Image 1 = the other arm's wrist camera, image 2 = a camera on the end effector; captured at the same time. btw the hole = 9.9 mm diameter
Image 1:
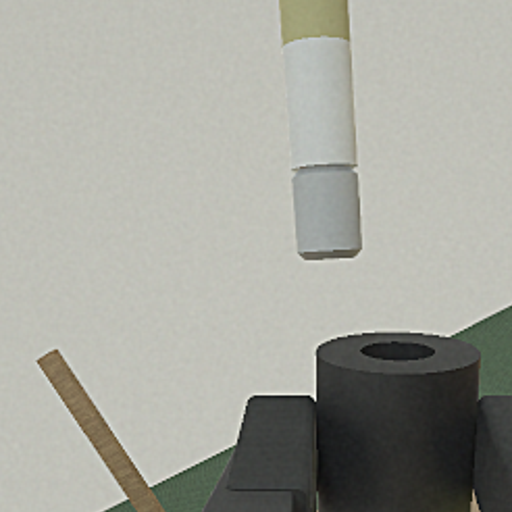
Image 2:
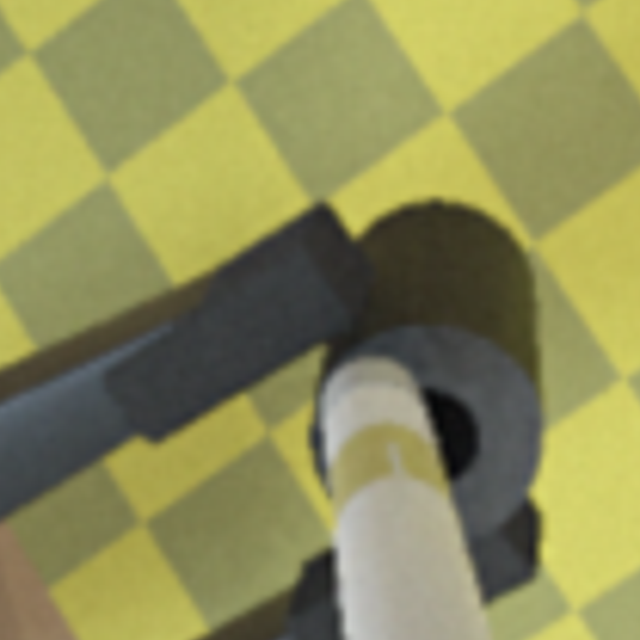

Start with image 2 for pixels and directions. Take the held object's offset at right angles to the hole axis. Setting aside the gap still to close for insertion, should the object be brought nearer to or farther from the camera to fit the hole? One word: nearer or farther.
farther
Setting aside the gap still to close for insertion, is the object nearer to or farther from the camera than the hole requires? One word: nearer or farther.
nearer
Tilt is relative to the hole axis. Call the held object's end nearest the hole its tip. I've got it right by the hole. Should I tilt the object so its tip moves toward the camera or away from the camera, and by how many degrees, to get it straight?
Tip toward the camera, 8°
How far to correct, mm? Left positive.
-5 mm
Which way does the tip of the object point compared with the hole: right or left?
Left
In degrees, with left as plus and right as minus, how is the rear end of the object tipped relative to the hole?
-4°
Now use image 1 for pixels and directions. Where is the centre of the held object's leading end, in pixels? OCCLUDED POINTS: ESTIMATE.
(330, 259)
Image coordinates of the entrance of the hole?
(397, 350)
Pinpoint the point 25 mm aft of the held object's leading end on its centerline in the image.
(316, 49)
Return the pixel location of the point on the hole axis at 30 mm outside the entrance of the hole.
(404, 106)
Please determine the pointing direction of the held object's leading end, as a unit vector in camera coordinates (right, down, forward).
[0.06, 0.98, 0.19]
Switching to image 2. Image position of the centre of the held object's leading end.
(371, 404)
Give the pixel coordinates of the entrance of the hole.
(426, 439)
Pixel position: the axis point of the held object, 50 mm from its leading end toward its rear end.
(404, 570)
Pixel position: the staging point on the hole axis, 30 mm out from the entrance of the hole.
(418, 574)
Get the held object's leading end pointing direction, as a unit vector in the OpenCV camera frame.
[0.00, -0.34, 0.94]
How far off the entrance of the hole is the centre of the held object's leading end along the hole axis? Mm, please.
12 mm
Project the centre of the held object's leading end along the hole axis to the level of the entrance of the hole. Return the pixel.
(376, 358)
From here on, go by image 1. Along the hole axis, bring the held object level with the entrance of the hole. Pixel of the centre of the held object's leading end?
(330, 349)
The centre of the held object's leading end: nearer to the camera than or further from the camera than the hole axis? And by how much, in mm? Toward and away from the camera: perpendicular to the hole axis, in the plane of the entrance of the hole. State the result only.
0 mm
